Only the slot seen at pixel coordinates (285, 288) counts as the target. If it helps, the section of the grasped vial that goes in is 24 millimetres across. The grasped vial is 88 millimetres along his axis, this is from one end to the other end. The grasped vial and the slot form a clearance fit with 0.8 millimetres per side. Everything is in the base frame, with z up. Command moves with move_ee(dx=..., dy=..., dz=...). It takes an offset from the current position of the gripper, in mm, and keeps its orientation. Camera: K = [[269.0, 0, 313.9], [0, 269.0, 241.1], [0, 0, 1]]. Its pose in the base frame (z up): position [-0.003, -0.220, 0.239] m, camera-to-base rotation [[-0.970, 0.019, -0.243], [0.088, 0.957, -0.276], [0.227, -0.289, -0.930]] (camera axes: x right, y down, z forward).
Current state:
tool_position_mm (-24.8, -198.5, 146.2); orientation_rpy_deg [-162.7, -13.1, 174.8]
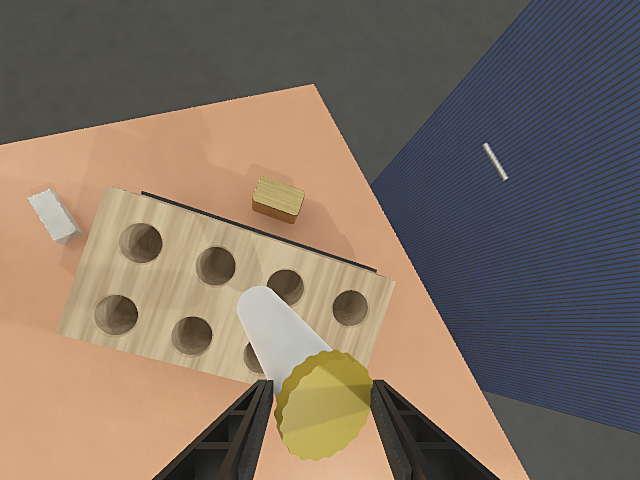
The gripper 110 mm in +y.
move_ee(dx=0.0, dy=110.0, dz=0.0)
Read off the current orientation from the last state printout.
[-162.7, -13.1, 174.8]
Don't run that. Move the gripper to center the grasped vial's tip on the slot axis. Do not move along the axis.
move_ee(dx=-16.2, dy=-3.3, dz=3.2)
